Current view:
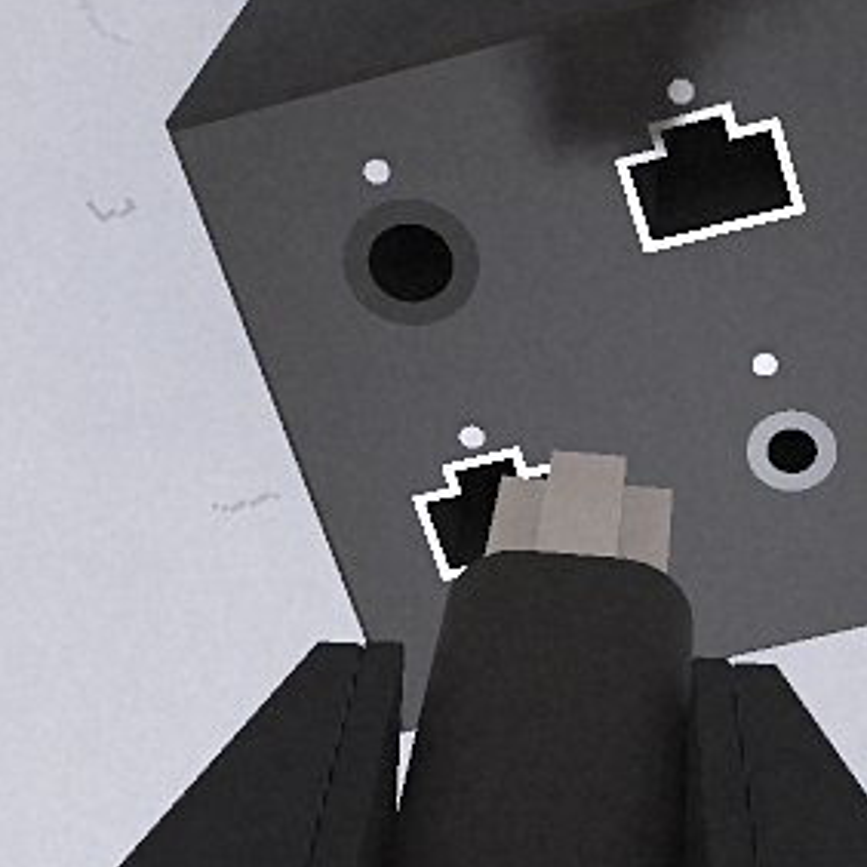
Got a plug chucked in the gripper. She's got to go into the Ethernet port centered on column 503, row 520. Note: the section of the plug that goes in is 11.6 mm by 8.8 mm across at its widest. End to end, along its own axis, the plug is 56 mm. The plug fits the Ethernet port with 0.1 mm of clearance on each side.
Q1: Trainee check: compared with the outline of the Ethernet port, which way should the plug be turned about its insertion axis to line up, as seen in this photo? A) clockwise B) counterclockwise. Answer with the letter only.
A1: B
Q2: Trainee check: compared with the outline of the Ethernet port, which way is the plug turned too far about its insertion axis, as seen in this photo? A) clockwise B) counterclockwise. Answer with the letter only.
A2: A
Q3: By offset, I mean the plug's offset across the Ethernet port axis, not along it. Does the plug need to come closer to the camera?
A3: No.
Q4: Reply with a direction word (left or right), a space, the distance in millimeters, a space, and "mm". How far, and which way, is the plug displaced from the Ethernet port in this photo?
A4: right 6.1 mm
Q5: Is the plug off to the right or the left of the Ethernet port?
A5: It's off to the right.
